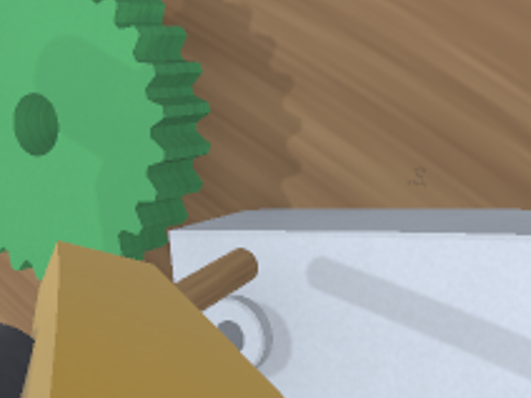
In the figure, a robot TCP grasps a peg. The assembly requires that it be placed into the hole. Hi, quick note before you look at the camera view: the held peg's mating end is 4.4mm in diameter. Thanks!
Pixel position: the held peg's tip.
(242, 264)
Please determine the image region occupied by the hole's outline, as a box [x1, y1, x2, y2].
[215, 320, 244, 354]
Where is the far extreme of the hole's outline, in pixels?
(216, 342)
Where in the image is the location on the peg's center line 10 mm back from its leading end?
(201, 290)
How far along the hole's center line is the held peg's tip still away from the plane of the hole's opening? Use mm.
3 mm
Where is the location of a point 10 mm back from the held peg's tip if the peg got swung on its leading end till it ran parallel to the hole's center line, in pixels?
(197, 280)
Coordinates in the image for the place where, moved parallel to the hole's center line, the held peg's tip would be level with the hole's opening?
(256, 260)
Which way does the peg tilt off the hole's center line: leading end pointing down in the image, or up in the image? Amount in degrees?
6.6 degrees up
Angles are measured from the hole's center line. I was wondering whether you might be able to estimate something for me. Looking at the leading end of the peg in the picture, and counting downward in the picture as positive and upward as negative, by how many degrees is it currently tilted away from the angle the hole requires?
-6.6°
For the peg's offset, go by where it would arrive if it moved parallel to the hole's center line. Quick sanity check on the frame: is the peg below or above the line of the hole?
Above
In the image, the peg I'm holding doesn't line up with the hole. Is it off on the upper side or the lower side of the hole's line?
upper
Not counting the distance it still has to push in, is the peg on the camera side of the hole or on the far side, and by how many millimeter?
On the camera side, 9 mm.
